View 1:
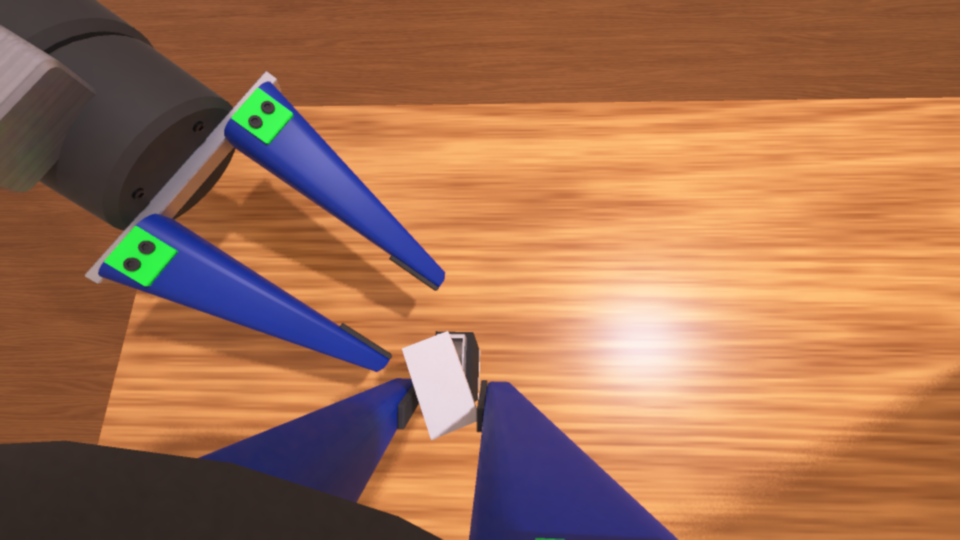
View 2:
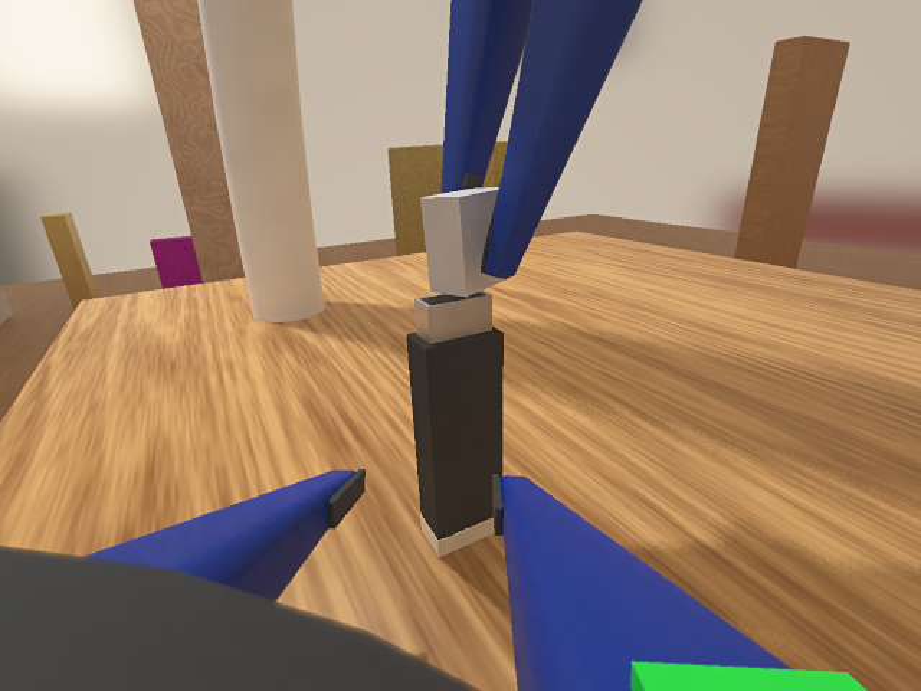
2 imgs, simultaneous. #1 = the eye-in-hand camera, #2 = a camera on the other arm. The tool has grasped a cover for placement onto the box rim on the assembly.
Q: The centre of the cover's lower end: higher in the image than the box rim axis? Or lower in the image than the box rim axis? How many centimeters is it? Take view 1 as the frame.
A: Lower, 0.79 cm
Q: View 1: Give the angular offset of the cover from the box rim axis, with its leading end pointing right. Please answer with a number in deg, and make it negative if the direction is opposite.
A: -2
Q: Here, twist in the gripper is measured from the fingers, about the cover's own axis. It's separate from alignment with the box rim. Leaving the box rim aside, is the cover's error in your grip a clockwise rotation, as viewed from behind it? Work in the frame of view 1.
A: No
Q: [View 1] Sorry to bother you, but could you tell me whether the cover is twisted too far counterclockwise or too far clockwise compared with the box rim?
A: Counterclockwise
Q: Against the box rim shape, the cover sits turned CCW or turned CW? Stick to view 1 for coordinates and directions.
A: CCW
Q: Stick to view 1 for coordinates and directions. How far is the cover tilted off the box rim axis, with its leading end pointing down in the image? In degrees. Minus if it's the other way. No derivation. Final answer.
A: 2
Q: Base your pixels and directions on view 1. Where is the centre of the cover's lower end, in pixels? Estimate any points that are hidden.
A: (447, 388)
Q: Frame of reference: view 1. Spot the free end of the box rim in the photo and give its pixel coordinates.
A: (449, 365)
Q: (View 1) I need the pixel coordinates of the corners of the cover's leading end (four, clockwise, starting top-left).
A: (416, 359), (453, 345), (480, 417), (441, 434)
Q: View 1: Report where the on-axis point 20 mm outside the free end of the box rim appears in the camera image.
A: (442, 361)
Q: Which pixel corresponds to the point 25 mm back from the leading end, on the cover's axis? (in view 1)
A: (440, 384)
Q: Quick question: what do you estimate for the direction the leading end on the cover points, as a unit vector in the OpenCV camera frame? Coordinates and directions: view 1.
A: [0.00, 0.32, 0.95]
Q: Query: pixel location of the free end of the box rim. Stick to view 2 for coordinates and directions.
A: (453, 296)
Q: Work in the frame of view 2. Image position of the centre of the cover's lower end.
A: (474, 283)
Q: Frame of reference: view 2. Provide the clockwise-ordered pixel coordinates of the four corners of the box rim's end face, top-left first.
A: (414, 298), (475, 287), (491, 294), (427, 307)
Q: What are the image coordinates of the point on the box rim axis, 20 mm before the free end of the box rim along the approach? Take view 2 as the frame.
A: (450, 231)
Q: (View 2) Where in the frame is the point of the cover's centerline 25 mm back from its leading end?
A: (468, 201)
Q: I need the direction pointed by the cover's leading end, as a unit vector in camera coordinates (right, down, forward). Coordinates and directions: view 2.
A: [0.08, 0.92, 0.38]
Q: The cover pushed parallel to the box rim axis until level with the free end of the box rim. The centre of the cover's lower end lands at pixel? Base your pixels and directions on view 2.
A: (475, 292)
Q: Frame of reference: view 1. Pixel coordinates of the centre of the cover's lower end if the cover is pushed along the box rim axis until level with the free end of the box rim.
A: (448, 388)
